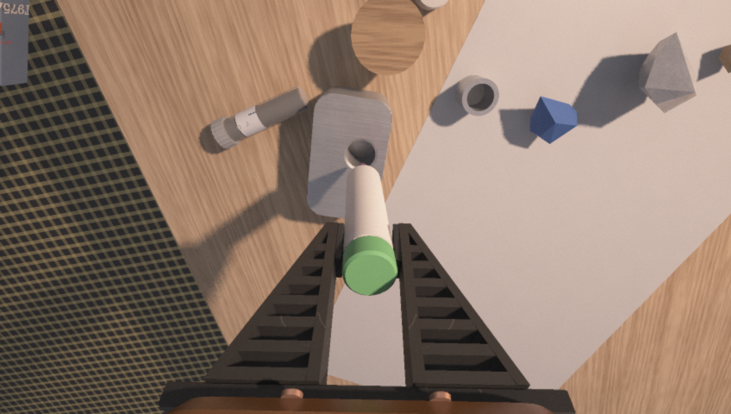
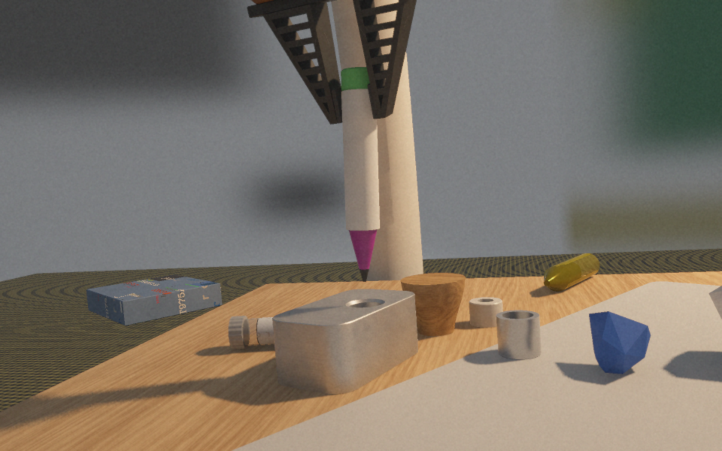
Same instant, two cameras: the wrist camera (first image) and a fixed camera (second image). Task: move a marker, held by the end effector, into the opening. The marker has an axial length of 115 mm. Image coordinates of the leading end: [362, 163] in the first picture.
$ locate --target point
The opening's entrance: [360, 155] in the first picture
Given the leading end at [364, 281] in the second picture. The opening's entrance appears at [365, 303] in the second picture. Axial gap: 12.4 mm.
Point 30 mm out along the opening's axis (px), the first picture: [359, 171]
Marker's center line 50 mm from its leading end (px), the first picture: [364, 196]
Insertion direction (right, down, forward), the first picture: [0.01, -0.43, 0.90]
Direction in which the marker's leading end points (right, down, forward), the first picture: [-0.03, -0.43, 0.90]
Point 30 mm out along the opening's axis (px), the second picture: [361, 249]
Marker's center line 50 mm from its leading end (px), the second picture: [361, 190]
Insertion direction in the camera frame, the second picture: [0.07, 0.99, 0.08]
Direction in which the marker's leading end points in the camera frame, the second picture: [0.03, 0.99, 0.10]
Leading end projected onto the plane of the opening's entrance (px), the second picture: [366, 303]
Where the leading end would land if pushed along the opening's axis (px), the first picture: [362, 157]
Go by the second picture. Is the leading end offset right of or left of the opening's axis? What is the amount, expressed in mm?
Right, 0.4 mm
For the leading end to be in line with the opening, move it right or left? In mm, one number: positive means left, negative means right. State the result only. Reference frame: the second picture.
0.4
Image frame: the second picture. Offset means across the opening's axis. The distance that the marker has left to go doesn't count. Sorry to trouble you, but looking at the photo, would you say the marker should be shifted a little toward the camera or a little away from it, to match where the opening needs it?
away
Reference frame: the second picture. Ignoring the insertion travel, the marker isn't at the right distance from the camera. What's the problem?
It's too close to the camera.
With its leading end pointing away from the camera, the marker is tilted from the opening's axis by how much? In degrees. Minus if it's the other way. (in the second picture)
1
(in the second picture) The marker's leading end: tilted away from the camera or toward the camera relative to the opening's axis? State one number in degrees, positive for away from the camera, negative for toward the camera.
1
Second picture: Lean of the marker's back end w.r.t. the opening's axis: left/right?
Right
